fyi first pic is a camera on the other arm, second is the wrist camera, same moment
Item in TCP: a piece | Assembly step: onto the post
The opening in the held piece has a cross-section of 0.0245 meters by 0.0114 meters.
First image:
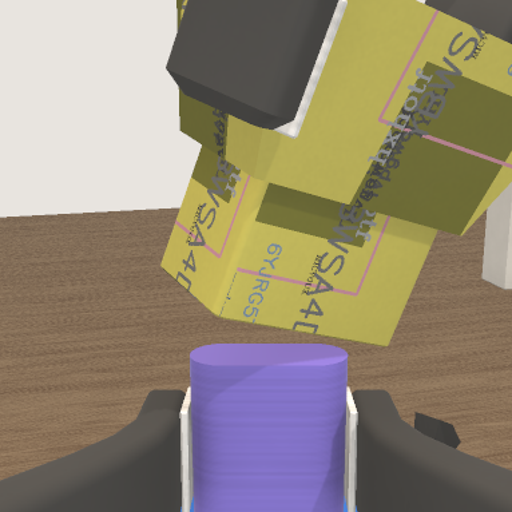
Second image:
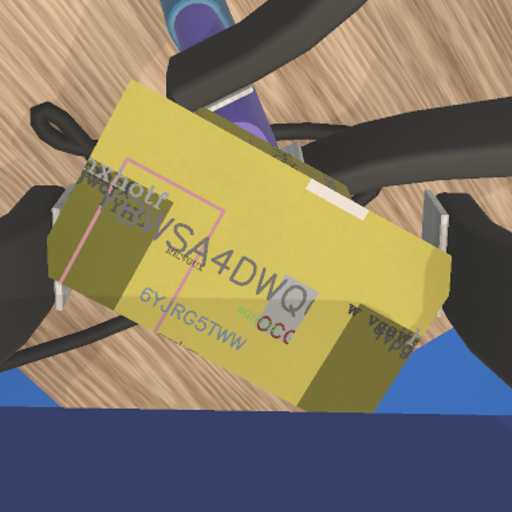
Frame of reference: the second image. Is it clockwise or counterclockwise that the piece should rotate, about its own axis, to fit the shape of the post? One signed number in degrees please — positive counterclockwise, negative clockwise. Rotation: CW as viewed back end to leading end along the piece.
-31.6
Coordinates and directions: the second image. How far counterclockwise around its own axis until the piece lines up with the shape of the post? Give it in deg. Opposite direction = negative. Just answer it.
-31.6
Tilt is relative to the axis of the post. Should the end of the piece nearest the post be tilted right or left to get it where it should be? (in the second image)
left
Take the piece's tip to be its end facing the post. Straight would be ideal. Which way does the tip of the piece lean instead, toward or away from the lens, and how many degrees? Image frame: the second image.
Away from the lens, 20.1°
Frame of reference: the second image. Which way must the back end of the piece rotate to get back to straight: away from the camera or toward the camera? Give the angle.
Away from the camera, 20.1°
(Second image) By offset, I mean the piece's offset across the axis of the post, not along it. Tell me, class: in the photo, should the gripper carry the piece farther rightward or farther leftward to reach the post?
It should carry it farther rightward.
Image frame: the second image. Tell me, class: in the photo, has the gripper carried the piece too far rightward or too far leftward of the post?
It has carried it too far leftward.
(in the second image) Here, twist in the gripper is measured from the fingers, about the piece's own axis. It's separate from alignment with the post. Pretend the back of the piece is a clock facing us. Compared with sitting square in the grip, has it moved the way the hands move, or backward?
It has moved the way the hands move, 28.3°.
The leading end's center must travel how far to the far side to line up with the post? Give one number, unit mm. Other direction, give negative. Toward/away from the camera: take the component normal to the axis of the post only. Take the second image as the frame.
0.7
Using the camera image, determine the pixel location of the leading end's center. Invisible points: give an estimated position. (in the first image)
(275, 307)
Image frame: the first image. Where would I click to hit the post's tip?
(268, 354)
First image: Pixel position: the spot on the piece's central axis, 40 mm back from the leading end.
(377, 45)
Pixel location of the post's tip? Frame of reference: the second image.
(253, 172)
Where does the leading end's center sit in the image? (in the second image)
(250, 190)
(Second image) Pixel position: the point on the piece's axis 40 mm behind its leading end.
(249, 253)
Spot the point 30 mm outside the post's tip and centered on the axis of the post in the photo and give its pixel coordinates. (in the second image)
(284, 261)
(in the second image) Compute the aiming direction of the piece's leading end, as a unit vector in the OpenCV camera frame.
[0.01, -0.26, 0.97]
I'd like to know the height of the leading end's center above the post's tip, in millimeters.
6.9 mm
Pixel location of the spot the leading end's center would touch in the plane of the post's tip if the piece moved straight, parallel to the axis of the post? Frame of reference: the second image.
(244, 172)
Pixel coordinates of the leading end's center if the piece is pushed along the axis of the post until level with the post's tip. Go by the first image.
(275, 351)
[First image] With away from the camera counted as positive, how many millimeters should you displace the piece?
-1.5 mm
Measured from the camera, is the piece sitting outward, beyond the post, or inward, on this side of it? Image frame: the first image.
Outward
